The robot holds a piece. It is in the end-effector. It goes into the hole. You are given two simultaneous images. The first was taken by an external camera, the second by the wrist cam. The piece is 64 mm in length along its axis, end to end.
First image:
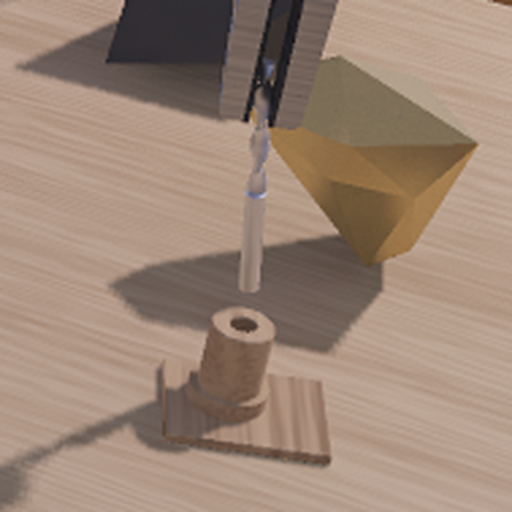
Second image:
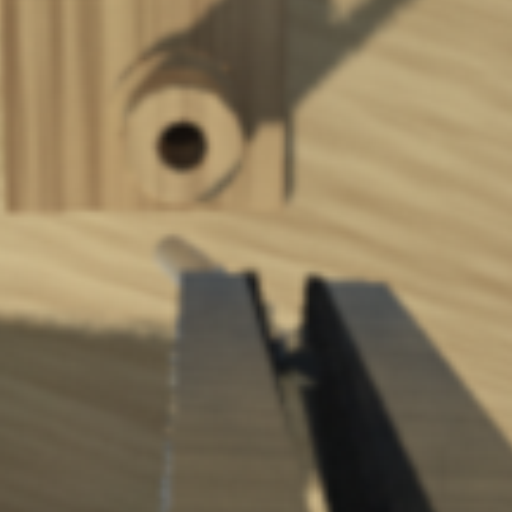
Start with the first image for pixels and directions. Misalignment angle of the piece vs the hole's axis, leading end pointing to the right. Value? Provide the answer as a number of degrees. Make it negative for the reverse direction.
7

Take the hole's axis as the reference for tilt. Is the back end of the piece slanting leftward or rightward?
It slants leftward.

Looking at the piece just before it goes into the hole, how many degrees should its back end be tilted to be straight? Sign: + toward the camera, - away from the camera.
-8°

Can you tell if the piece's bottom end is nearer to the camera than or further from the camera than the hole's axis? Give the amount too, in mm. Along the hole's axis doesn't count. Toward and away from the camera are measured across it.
13 mm further

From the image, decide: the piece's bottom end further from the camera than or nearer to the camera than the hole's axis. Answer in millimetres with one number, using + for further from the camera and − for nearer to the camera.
13
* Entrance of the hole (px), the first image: (243, 324)
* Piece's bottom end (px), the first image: (248, 288)
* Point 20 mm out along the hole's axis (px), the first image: (261, 251)
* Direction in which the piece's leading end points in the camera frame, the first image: [0.06, 0.75, 0.66]
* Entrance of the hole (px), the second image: (183, 146)
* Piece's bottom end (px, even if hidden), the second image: (172, 253)
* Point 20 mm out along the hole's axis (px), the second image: (189, 180)
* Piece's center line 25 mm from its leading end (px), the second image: (212, 287)
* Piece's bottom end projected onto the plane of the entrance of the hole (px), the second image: (171, 250)
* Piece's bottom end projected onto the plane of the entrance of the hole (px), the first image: (247, 294)
